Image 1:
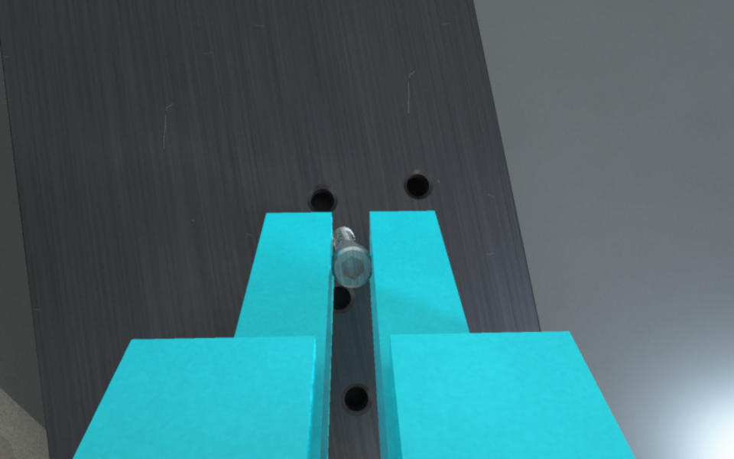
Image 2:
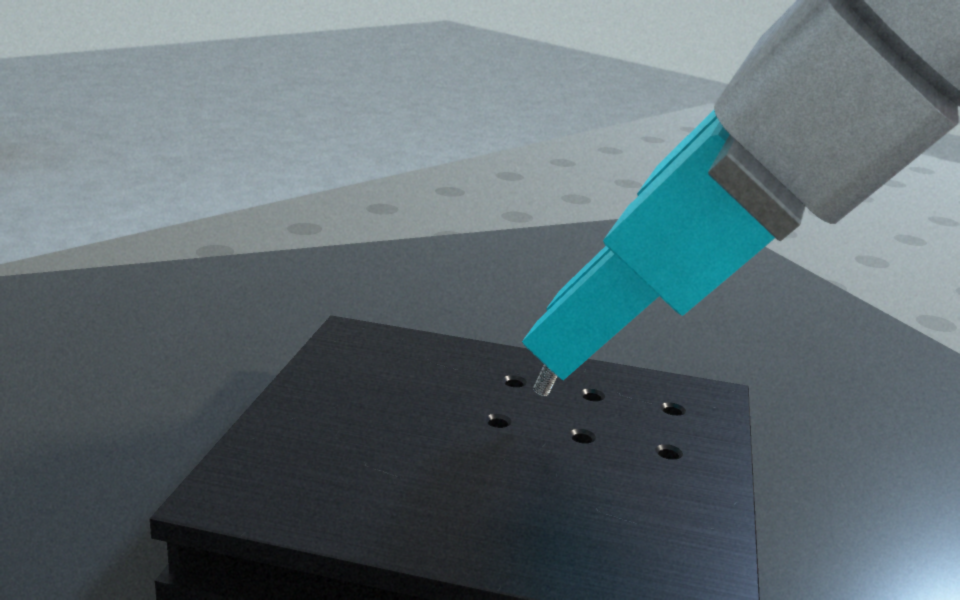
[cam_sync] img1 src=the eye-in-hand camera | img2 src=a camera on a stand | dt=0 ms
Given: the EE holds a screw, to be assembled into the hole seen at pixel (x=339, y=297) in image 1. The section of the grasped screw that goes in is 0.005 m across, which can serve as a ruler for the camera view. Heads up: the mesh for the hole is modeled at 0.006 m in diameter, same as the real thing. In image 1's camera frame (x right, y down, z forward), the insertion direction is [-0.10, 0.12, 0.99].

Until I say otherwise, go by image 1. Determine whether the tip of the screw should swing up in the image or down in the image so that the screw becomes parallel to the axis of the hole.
down

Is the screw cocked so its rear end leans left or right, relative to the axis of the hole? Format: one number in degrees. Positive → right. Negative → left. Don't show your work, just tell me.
0

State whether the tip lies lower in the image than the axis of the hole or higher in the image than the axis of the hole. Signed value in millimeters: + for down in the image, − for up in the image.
-14.1

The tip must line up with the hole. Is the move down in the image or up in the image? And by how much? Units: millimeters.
down, 14.1 mm
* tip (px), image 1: (342,236)
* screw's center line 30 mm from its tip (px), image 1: (352,265)
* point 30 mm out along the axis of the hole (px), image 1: (348,296)
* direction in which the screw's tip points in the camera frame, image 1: [-0.10, -0.17, 0.98]
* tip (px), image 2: (540,391)
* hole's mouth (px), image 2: (582,436)
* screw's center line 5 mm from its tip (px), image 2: (547,377)
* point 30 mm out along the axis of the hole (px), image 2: (594,344)
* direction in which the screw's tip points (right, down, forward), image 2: [-0.33, 0.81, 0.49]
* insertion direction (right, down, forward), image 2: [-0.07, 0.91, 0.41]
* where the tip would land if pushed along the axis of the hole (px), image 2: (537,423)
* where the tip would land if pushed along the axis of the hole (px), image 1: (340,241)
